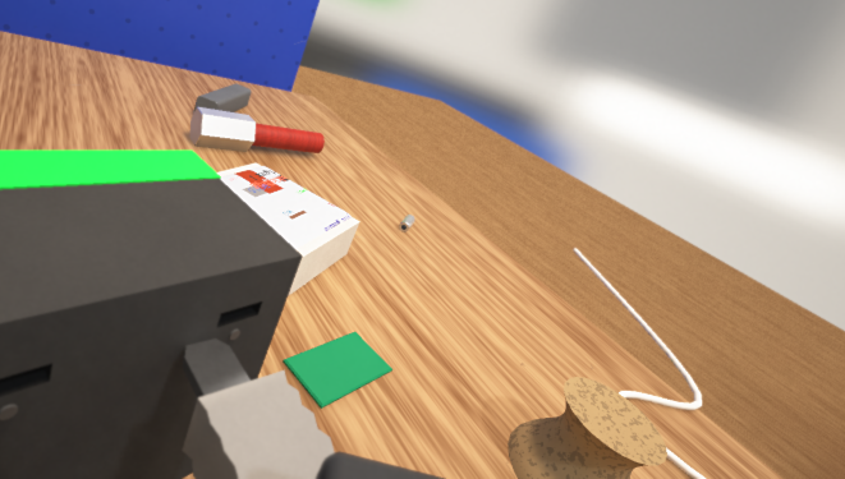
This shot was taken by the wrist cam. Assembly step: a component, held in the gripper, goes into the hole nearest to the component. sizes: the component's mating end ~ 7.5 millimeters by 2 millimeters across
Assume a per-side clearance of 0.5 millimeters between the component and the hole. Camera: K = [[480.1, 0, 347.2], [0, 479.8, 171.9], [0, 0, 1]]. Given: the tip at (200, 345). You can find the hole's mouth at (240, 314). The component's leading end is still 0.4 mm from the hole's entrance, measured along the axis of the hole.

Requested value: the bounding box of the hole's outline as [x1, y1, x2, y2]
[216, 301, 262, 328]

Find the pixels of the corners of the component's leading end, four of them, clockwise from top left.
(186, 345), (215, 338), (213, 344), (184, 352)

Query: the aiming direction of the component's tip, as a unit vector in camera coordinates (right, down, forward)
[-0.59, -0.47, 0.65]

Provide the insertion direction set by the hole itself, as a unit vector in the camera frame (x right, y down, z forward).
[-0.67, -0.47, 0.57]

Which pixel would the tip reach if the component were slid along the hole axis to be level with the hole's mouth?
(198, 343)

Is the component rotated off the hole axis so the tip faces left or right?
right

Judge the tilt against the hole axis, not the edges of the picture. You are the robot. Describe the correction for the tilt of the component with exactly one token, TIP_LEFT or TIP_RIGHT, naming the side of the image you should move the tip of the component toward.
TIP_LEFT

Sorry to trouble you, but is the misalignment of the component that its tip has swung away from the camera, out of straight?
Yes

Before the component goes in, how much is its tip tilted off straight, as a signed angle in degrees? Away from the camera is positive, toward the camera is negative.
+4.0°

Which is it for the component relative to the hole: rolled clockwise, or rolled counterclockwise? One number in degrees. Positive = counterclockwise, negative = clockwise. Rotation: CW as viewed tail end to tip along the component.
+0.6
